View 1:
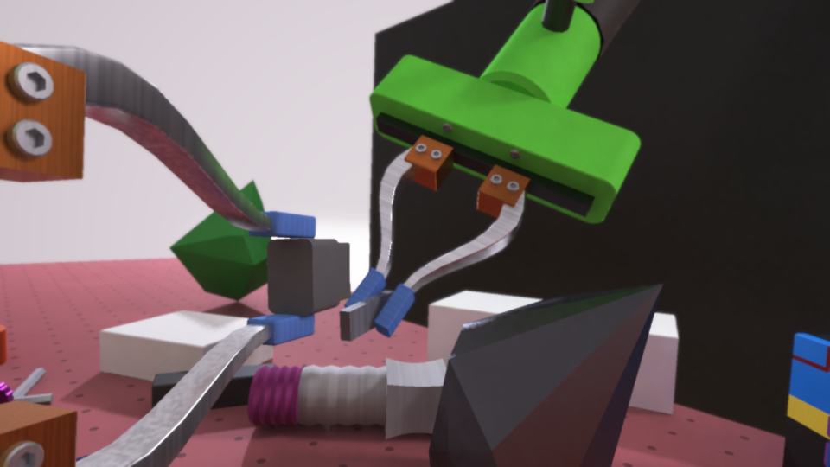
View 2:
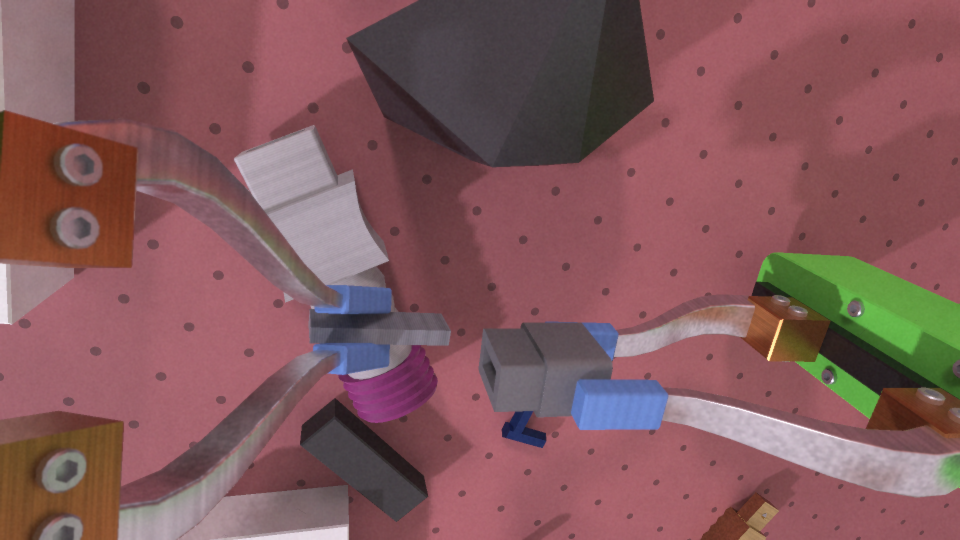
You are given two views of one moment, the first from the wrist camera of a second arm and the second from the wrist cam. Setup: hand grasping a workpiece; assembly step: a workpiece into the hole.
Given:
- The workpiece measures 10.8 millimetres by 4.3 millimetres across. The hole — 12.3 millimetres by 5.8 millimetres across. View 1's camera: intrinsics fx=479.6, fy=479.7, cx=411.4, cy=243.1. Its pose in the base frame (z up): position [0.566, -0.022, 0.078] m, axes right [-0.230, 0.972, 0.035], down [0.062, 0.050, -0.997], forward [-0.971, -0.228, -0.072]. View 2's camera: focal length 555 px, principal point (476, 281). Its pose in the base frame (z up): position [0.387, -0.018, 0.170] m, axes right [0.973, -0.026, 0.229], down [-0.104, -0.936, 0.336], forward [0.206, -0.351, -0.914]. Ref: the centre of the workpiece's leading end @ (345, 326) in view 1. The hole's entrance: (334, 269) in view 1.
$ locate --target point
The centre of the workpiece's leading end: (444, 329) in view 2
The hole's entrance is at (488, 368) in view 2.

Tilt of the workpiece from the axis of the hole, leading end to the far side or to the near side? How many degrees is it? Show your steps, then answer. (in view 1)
Leading end at (345, 326)
20 mm back along its center line: (372, 312)
If it were straight, that would be at (369, 316)
The difference has a component of 4.5 px to the near side
At about 2.29 px/mm, that's 4.5 / 2.29 = 2.0 mm
Its rear end leans asin(2.0 / 20) = 6° that way, so its leading end points to the far side
So: 6° to the far side

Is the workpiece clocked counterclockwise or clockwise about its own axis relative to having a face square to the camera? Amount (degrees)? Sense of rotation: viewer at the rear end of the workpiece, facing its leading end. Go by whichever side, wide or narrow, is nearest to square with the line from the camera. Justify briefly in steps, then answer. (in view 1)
Across its leading end, its midline runs from (344, 311) to (345, 340)
Square to the camera, that would run from (338, 312) to (351, 339)
So it's rolled about 29° counterclockwise
So: 29° counterclockwise

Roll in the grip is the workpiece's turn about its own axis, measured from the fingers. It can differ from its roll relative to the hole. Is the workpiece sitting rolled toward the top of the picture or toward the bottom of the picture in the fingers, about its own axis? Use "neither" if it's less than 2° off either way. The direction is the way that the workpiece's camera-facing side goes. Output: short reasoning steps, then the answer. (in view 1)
Across its leading end, its midline runs from (344, 311) to (345, 340)
Square in the fingers, that would run from (349, 313) to (340, 338)
So it's rolled about 23° toward the top of the picture
So: Up

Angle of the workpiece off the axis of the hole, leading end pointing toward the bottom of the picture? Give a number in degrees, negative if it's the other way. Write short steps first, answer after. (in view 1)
Leading end at (345, 326)
20 mm back along its center line: (372, 312)
If it were straight, that would be at (369, 316)
The difference has a component of 3.5 px toward the top of the picture
At about 2.56 px/mm, that's 3.5 / 2.56 = 1.4 mm
Its rear end leans asin(1.4 / 20) = 4° that way, so its leading end points toward the bottom of the picture
So: 4

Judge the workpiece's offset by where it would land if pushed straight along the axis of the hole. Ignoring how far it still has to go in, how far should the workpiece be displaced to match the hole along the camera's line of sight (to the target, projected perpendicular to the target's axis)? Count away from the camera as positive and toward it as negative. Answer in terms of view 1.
-6.0 mm

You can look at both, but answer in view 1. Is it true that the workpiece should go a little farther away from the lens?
No
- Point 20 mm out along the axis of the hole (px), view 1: (360, 265)
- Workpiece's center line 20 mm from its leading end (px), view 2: (370, 327)
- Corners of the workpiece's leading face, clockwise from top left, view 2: (441, 313), (451, 330), (448, 345), (439, 327)
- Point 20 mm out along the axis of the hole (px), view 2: (404, 369)
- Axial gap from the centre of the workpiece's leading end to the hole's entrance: 7.6 mm
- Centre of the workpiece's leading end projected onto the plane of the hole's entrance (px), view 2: (472, 329)
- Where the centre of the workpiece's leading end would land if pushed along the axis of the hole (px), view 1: (334, 330)
